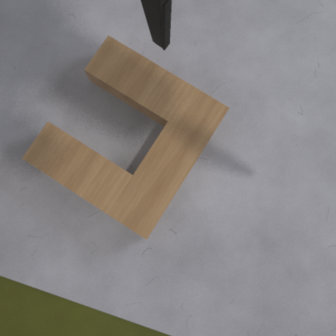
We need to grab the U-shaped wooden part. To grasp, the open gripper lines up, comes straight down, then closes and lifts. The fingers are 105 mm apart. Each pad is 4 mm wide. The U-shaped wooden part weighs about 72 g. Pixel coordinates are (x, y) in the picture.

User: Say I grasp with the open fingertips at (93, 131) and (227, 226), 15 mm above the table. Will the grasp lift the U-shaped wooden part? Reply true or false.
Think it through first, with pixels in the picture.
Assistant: Way in: clear.
The fingers overlap it by 4 mm from their tips.
Width at the pads: 28 mm
Once gripped, the pads press on it head-on.
Weight: about 72 g
Center of mass: (135, 140), 28 mm horizontally from the middle of where it's gripped
The pads can hold that.
Answer: true
